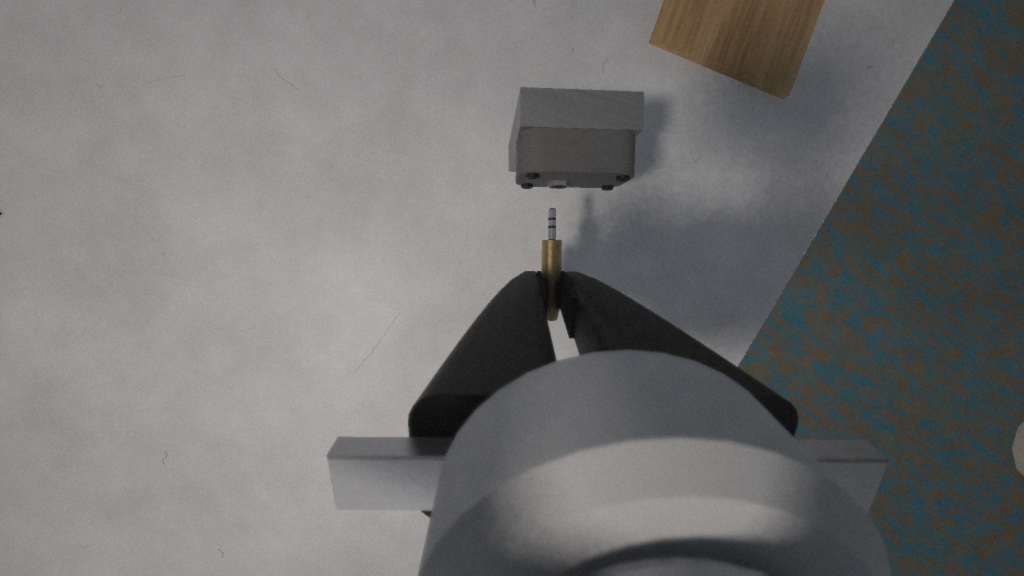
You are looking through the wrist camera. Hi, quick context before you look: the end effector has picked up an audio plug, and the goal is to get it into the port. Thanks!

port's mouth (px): [558, 186]
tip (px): [552, 208]
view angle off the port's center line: 79.4°
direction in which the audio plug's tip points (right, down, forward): [0.01, -1.00, -0.06]
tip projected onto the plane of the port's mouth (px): [552, 186]
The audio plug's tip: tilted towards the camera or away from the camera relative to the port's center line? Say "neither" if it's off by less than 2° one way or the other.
neither
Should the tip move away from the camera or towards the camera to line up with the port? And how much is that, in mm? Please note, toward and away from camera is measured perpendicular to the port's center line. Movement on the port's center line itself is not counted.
Hard to tell from this view: somewhere between 6 mm towards and 4 mm away. A closer look or another angle would help.
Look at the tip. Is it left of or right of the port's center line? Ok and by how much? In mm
left, 3 mm
